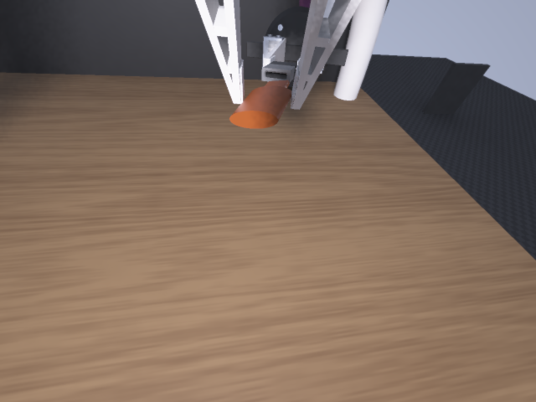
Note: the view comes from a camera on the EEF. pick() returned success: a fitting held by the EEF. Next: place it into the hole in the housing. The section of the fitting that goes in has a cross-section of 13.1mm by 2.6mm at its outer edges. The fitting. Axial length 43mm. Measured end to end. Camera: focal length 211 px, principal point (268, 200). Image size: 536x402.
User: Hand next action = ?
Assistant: Tilt the fitting's back end 4 deg to the right and 10 deg toward the top of the picture, pivoting on its tip. Turn it 10 deg clockwise, as seen from its back end. Shift the fitting 3.6 mm to the left and 2.1 mm toward the top of the picture. Then guide it straight in.

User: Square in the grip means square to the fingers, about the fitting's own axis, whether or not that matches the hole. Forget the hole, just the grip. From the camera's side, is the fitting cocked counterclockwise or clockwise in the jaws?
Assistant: counterclockwise
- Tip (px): (278, 82)
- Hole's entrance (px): (275, 75)
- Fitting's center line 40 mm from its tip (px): (254, 117)
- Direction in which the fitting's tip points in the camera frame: [0.30, -0.74, 0.61]

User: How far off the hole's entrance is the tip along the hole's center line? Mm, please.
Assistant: Can't tell exactly when looking along the axis: roughly 0 to 12 mm. A look from the side would help.
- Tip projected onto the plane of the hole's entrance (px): (281, 79)
